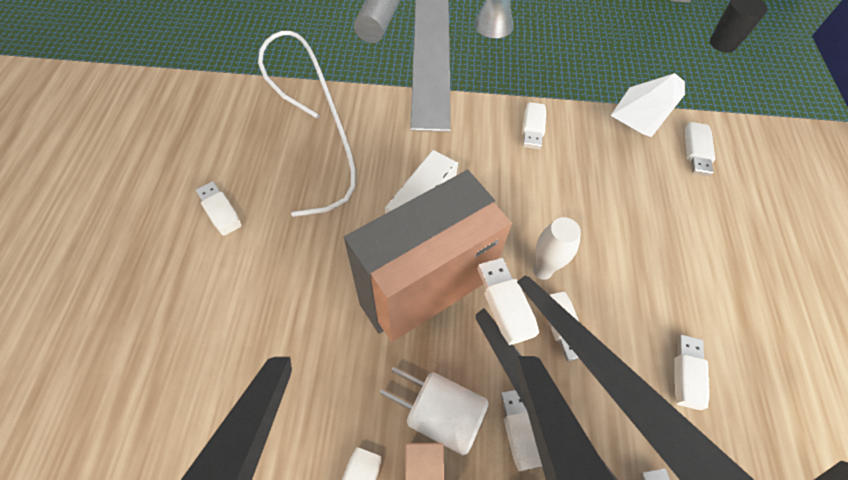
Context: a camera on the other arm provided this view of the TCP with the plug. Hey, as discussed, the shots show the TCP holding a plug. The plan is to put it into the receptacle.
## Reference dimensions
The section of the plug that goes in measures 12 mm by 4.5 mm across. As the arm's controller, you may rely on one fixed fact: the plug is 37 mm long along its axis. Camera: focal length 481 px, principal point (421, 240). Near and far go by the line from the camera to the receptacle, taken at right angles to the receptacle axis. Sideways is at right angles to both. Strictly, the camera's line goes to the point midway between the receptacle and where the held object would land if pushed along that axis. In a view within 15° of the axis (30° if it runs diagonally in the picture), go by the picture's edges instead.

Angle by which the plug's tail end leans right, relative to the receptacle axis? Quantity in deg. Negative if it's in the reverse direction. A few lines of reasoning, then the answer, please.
Tip at (489, 263)
30 mm back along its center line: (516, 322)
If it were straight, that would be at (532, 315)
The difference has a component of 16.7 px left
At about 2.33 px/mm, that's 16.7 / 2.33 = 7.2 mm
Its tail end leans asin(7.2 / 30) = 14° that way, so its tip points right
Final answer: -14

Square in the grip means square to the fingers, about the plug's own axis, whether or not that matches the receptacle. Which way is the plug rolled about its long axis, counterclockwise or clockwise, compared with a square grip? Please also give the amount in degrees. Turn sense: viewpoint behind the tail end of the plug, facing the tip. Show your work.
Across its tip, its midline runs from (477, 266) to (501, 259)
Square in the fingers, that would run from (477, 268) to (501, 257)
So it's rolled about 27° clockwise
Final answer: Clockwise, 27°

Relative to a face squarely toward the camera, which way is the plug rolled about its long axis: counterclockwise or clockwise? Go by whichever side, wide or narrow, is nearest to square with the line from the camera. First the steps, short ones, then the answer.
Across its tip, its midline runs from (477, 266) to (501, 259)
Square to the camera, that would run from (477, 268) to (501, 257)
So it's rolled about 22° clockwise
Final answer: Clockwise

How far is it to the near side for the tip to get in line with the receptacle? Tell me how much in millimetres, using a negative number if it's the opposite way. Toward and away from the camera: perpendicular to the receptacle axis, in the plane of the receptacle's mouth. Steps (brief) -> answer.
Tip at (489, 263), receptacle at (486, 248)
Gap along the axis ≈ 6.1 mm
Pushed straight in, it lands at (481, 253)
Its miss has a component of 0.5 px to the far side
Scale that way ≈ 0.66 px/mm
Offset = 0.5 / 0.66 = 0.8 mm
Final answer: 0.8
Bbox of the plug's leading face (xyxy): [476, 257, 502, 268]
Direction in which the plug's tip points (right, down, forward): [-0.32, -0.83, 0.45]
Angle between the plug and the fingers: 15°
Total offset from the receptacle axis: 3.4 mm
